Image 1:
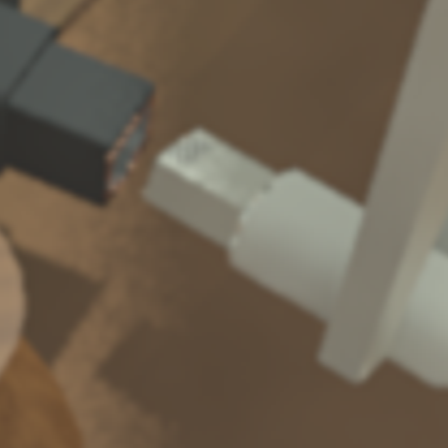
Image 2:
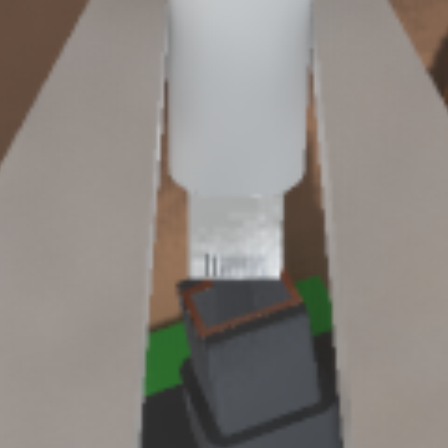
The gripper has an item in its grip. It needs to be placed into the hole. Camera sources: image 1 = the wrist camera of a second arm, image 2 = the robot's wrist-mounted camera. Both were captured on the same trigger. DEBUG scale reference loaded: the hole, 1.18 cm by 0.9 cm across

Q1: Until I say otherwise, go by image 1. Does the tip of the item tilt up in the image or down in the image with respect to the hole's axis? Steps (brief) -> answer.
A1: Tip at (169, 163)
30 mm back along its center line: (355, 270)
If it were straight, that would be at (371, 247)
The difference has a component of 27.6 px down in the image
At about 7.48 px/mm, that's 27.6 / 7.48 = 3.7 mm
Its tail end leans asin(3.7 / 30) = 7° that way, so its tip points up in the image
So: up
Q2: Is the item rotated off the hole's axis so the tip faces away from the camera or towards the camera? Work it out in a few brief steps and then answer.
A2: If it were straight, the item would be seen about 78° from end-on
It's seen about 72° from end-on
Its tail end leans 78 - 72 = 6° towards the camera, so its tip points away from the camera
So: away
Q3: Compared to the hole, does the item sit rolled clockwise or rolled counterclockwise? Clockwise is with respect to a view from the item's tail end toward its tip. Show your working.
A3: Across its tip, its midline runs from (161, 188) to (178, 136)
Matched to the hole, that would run from (166, 183) to (173, 141)
So it's rolled about 18° clockwise
So: clockwise
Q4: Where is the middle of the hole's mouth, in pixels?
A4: (130, 146)
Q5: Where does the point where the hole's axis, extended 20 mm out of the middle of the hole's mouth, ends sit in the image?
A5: (262, 202)
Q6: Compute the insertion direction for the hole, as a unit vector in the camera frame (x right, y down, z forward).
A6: [-0.89, -0.39, 0.25]
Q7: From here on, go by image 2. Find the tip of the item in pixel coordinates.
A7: (234, 262)
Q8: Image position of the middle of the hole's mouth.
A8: (240, 296)
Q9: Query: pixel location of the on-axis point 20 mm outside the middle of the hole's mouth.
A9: (218, 178)
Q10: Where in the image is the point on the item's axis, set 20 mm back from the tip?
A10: (237, 134)
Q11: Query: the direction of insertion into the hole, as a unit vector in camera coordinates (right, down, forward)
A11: [0.13, 0.85, 0.51]
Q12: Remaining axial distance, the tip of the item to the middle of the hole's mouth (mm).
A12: 6.0 mm
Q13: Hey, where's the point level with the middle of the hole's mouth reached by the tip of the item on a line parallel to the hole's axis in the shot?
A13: (241, 297)
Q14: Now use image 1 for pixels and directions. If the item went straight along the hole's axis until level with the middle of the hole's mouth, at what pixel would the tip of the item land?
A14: (130, 146)
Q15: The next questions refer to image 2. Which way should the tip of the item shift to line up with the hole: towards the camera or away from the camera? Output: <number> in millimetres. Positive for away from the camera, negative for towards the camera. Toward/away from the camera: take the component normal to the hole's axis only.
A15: 0.1
